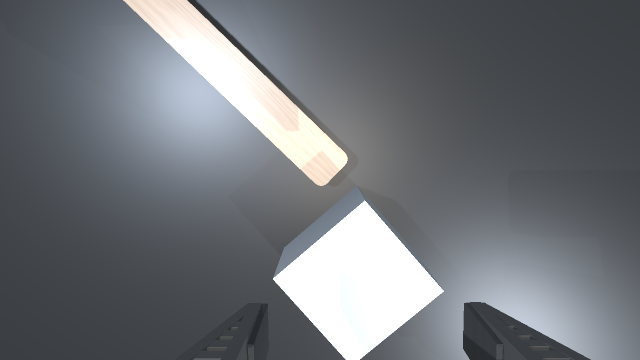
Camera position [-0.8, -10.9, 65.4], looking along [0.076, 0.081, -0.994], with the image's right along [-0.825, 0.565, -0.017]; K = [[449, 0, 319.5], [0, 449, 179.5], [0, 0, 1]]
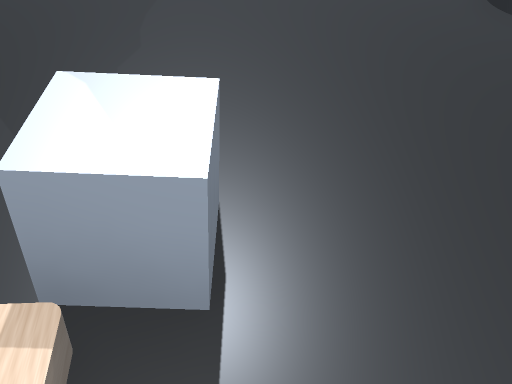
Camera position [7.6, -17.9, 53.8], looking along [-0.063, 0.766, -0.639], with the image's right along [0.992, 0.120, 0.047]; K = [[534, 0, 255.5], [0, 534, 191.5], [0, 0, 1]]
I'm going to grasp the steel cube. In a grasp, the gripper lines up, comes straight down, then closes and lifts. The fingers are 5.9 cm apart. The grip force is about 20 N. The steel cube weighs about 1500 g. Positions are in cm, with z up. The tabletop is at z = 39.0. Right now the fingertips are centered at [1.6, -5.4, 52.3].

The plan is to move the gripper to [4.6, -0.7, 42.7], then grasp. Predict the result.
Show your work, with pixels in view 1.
Open fingertips: [297, 348] and [409, 348]
Their height above the table: 3.7 cm
Way in: clear.
The fingers overlap it by 2.1 cm from their tips.
They meet a corner or a slope.
That's too steep for friction to hold.
Answer: It slips out as the fingers close.

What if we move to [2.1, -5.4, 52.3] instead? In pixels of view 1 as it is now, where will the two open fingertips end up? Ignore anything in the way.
[256, 334] and [450, 334]

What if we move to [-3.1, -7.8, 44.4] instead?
[342, 159] and [469, 157]

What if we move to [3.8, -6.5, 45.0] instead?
[237, 265] and [363, 265]

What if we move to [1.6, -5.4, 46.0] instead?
[286, 265] and [420, 264]
